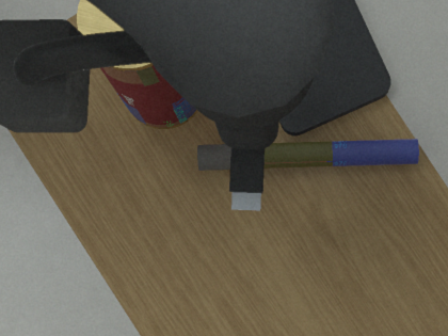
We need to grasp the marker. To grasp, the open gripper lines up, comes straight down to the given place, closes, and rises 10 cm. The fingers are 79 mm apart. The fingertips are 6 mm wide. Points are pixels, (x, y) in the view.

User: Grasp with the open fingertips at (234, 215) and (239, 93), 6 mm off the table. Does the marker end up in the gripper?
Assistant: Yes
